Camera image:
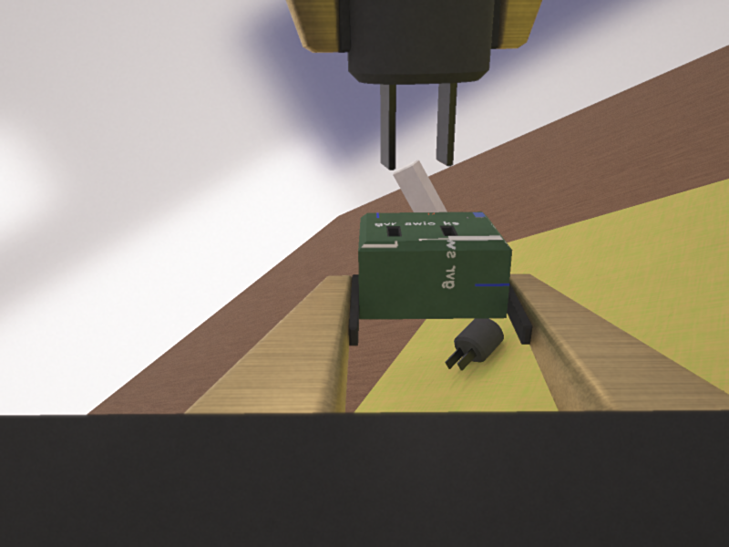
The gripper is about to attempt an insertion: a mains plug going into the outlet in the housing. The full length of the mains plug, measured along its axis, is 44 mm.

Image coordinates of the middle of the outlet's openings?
(421,230)
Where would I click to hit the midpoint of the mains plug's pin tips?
(416,165)
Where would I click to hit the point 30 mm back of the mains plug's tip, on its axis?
(420,10)
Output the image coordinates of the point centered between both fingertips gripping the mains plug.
(418,50)
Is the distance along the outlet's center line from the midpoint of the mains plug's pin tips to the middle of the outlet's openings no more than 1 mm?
No
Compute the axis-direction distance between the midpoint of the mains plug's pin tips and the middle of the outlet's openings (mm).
16 mm
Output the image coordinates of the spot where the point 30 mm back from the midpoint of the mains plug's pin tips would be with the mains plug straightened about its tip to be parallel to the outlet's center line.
(419,10)
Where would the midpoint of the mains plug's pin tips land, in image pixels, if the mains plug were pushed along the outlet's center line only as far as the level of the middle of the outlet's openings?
(415,237)
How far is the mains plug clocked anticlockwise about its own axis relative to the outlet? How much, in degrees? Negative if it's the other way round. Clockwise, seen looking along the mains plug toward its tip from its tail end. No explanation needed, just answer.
15
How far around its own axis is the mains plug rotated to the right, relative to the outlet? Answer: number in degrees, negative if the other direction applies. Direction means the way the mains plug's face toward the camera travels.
15
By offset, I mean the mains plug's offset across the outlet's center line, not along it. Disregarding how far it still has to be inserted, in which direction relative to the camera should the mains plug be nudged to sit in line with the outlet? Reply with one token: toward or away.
away
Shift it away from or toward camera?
Away
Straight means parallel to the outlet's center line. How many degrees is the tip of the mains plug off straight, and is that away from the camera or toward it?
2°, away from the camera
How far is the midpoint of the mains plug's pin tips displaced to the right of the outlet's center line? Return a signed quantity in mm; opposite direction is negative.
-1
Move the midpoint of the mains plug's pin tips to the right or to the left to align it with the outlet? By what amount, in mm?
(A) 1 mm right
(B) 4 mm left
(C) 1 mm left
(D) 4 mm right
A
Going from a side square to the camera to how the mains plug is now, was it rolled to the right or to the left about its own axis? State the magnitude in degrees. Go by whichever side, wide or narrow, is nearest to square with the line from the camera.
Right, 19°
